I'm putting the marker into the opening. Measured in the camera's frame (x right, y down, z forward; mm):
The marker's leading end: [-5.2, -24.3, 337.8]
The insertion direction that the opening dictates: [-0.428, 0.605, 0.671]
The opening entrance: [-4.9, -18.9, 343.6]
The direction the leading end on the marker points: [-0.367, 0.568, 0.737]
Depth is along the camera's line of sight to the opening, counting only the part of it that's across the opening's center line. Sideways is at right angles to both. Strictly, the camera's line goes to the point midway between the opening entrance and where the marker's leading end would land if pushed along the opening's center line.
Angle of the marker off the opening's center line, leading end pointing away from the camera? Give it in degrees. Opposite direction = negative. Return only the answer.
5
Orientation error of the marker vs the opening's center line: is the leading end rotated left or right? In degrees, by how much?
2° right
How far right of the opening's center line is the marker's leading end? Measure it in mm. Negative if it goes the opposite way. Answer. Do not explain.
-3.5
